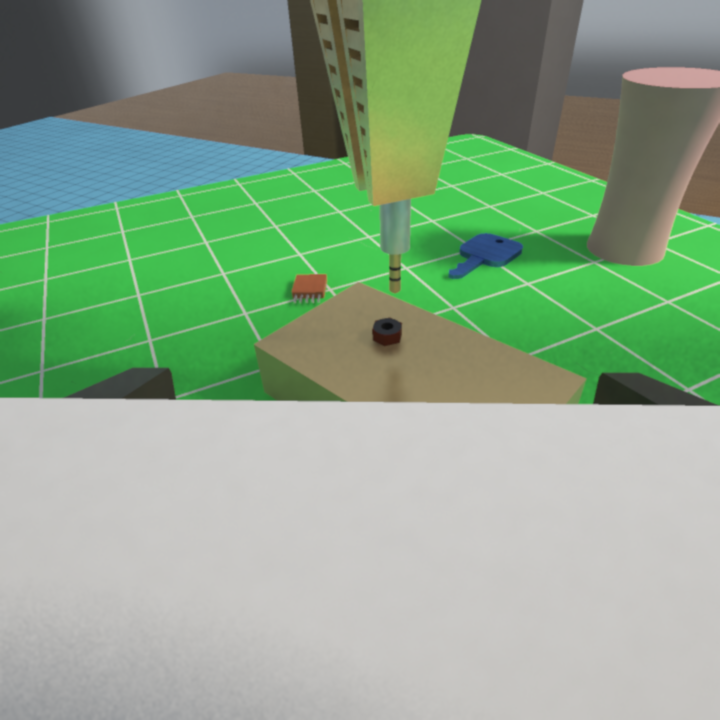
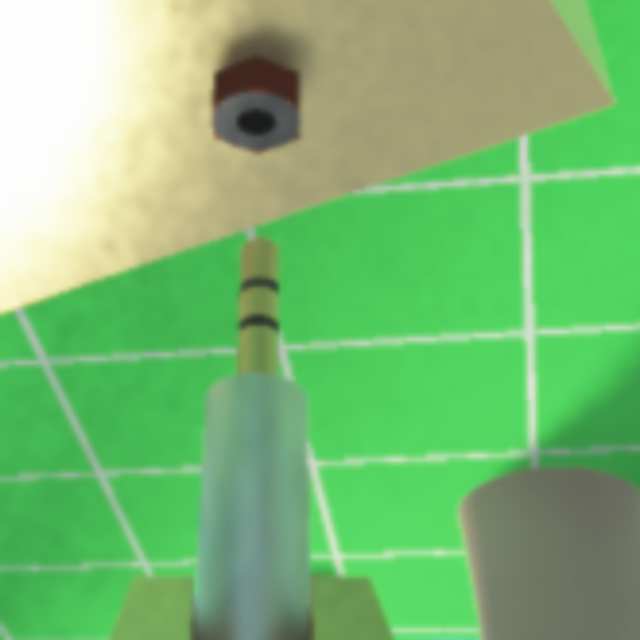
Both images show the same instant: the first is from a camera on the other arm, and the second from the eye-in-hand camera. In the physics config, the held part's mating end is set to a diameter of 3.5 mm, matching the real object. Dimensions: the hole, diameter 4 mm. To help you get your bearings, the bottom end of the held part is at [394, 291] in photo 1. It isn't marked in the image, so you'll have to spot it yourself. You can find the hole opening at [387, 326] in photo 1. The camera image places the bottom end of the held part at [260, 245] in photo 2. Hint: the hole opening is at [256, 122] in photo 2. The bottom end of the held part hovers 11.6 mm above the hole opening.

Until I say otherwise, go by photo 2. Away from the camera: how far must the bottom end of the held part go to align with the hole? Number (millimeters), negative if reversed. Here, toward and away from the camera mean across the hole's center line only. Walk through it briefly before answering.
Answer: Photo 2: leading end at [260, 245], hole at [256, 122]
Photo 1: leading end at [394, 291], hole at [387, 326]
Let g be the gap along the axis, d the offset away from photo 2's camera, and s the offset to the right in photo 2
s ≈ 0.7 mm
In photo 2 it looks 10.7 mm out along the axis: 0.78 g + 0.63 d = 10.7
In photo 1 it looks 2.3 mm across the axis (right is positive): 0.95 d - 0.31 s = 2.3
Solving: g = 11.6 mm, d = 2.6 mm
So: -2.6
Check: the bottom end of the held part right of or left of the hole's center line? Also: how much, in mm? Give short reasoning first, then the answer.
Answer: Leading end at [260, 245], hole at [256, 122]
Gap along the axis ≈ 11.6 mm
Pushed straight in, it lands at [263, 140]
Its miss has a component of 7.1 px right
Scale that way ≈ 10.22 px/mm
Offset = 7.1 / 10.22 = 0.7 mm
So: 0.7 mm right
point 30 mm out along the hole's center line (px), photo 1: [386, 235]
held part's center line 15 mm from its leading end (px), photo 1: [395, 244]
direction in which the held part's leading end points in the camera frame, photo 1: [0.04, 0.77, 0.63]
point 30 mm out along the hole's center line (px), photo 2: [247, 438]
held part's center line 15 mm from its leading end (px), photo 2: [257, 412]
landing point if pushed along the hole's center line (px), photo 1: [394, 323]
